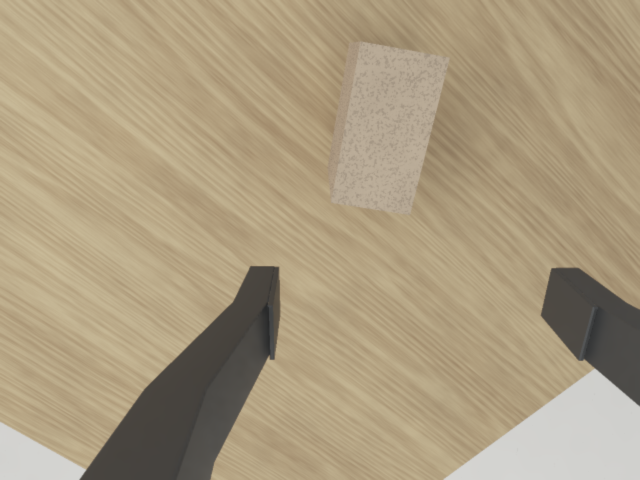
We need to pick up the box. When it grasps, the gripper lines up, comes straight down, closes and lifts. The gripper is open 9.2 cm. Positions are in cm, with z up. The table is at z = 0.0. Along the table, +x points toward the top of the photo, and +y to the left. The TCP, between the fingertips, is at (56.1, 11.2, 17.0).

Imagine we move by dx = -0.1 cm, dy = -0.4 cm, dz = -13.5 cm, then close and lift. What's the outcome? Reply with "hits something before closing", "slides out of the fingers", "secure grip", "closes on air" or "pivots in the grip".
secure grip

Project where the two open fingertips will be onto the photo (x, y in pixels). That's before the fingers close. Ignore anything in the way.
(302, 185) and (452, 186)

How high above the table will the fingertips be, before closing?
3.5 cm
